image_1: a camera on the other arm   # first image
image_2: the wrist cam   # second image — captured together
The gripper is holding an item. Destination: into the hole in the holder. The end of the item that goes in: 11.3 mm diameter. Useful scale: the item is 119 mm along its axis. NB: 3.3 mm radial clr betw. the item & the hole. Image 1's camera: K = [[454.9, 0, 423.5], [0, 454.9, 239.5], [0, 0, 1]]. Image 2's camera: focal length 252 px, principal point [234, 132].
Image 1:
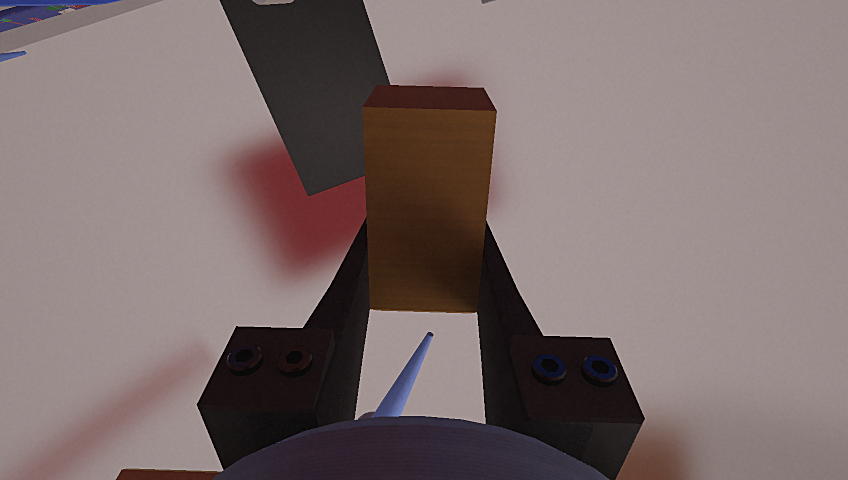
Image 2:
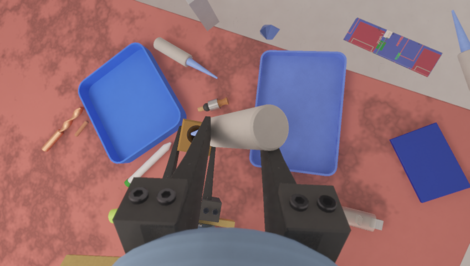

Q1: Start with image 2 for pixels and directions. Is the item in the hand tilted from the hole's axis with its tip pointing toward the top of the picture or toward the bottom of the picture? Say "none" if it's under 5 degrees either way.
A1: none

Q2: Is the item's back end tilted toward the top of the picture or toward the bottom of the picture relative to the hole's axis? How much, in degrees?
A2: down, 1 degree

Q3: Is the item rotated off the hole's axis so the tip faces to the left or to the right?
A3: left

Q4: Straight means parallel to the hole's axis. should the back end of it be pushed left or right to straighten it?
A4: left
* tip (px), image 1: [430, 334]
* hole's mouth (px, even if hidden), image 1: [424, 282]
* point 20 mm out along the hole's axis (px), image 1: [423, 331]
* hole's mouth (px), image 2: [196, 134]
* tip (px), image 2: [192, 133]
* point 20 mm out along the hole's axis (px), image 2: [195, 133]
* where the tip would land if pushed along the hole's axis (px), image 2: [193, 134]
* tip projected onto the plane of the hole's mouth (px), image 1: [432, 283]

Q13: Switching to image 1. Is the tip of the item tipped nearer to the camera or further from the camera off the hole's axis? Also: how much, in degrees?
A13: nearer, 2 degrees

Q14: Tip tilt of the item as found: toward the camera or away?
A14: As found, the tip is tilted 2° toward the camera.
